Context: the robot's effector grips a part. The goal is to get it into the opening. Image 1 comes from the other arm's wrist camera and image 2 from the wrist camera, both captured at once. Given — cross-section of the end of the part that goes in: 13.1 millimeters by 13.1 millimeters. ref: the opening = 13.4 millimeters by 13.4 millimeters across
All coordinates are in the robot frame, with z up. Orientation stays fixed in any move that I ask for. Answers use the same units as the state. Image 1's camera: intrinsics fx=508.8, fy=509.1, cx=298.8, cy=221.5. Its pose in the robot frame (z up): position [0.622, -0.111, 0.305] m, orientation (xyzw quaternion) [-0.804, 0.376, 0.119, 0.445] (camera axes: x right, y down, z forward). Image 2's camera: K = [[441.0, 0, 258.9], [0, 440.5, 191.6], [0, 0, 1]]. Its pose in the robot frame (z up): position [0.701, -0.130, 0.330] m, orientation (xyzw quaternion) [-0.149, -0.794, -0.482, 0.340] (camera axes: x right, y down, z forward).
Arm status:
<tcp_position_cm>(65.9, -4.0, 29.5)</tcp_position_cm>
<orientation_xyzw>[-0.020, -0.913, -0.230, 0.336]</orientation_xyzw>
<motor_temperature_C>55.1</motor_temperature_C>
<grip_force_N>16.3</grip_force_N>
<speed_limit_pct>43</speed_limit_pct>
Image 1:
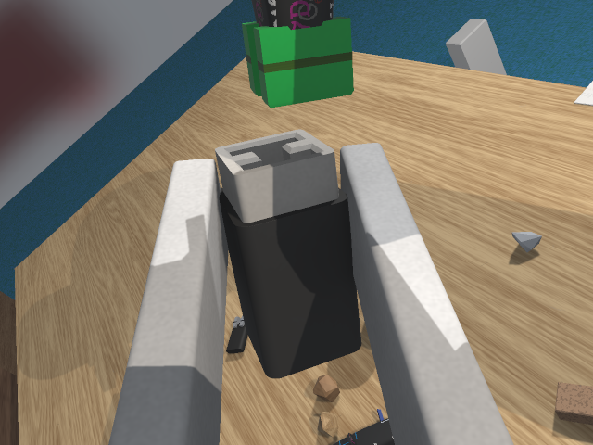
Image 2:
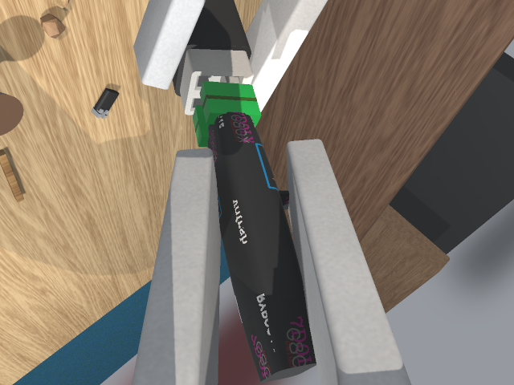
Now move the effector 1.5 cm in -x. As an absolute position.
(64.4, -4.0, 29.5)

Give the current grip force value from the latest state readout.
16.3 N
